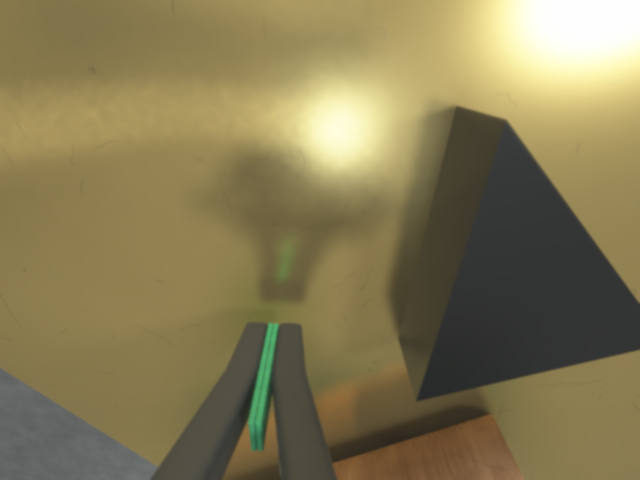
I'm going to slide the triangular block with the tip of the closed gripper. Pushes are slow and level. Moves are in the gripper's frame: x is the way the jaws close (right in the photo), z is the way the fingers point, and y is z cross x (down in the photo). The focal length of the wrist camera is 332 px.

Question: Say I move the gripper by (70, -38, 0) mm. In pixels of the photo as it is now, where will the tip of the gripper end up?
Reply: (535, 234)

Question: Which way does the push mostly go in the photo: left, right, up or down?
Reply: right

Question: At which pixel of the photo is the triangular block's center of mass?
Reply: (502, 280)

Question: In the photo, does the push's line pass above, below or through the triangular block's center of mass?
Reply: Above it

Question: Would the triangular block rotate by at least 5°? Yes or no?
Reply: Yes

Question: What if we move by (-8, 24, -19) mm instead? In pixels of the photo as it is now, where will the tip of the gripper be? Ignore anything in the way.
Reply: (243, 440)

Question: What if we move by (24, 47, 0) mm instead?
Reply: (341, 430)

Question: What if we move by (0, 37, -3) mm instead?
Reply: (276, 418)

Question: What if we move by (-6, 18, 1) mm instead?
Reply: (257, 373)
